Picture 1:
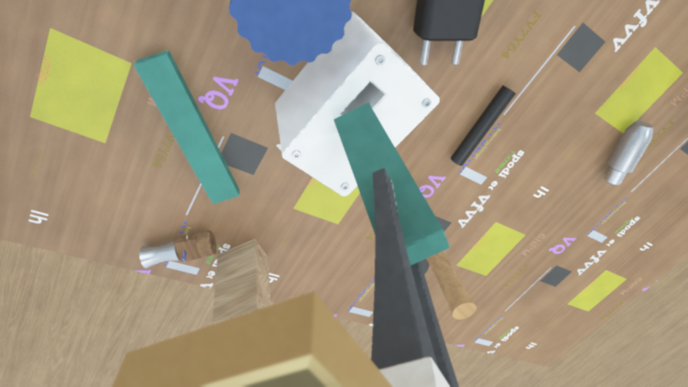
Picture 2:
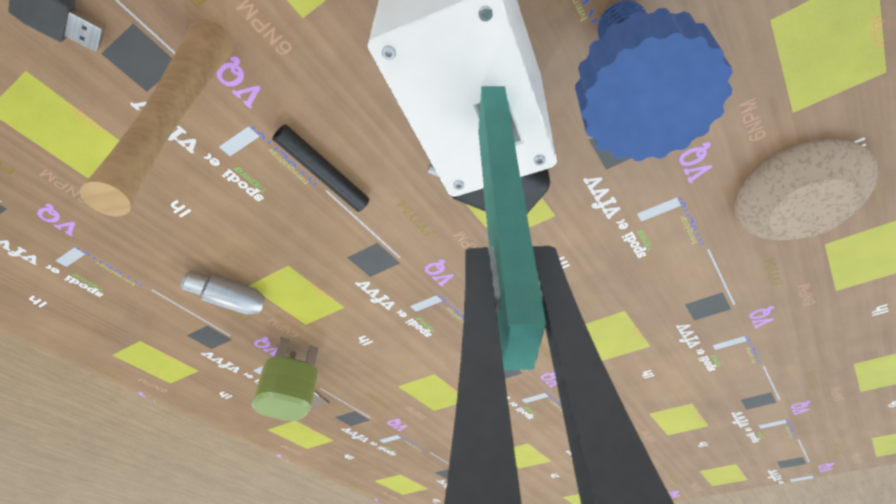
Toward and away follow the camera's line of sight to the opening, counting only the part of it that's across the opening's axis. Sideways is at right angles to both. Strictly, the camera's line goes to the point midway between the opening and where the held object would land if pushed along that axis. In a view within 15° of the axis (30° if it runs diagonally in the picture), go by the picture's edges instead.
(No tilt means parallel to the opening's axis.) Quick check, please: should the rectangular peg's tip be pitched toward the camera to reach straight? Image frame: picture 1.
Yes
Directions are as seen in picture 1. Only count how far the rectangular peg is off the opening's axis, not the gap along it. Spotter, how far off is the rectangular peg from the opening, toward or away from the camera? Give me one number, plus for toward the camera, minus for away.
-3.0 mm
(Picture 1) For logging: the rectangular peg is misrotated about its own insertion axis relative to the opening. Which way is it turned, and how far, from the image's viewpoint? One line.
clockwise 24 degrees
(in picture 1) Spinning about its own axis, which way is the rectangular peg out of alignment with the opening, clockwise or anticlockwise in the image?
It's out clockwise.
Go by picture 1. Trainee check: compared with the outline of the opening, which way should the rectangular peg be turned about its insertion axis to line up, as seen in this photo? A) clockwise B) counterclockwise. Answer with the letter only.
B
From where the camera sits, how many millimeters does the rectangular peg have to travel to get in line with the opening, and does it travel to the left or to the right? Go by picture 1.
6.2 mm, to the right
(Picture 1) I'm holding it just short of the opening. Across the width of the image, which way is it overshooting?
To the left.
